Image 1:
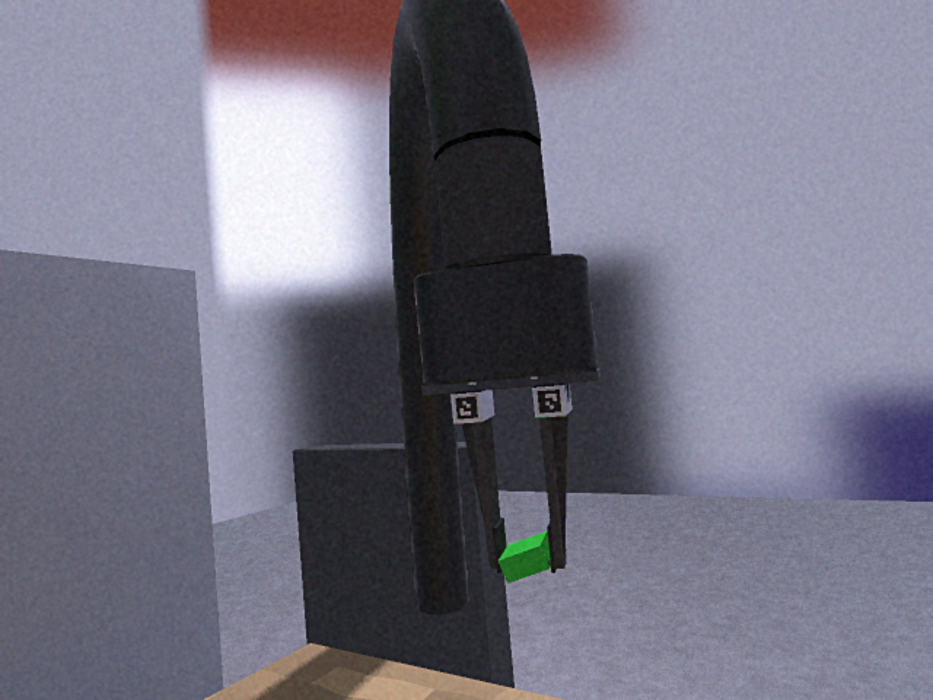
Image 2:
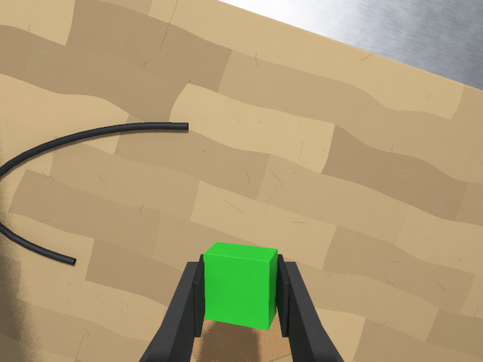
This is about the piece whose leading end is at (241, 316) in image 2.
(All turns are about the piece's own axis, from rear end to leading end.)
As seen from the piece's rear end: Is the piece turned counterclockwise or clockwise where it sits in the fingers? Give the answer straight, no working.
clockwise
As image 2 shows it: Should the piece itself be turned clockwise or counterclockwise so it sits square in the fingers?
counterclockwise
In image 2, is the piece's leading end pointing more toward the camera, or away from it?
away
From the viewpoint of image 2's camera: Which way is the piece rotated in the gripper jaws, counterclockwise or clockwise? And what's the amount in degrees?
clockwise, 18°
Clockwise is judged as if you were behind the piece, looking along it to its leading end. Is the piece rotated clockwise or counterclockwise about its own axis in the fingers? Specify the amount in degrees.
clockwise, 18°
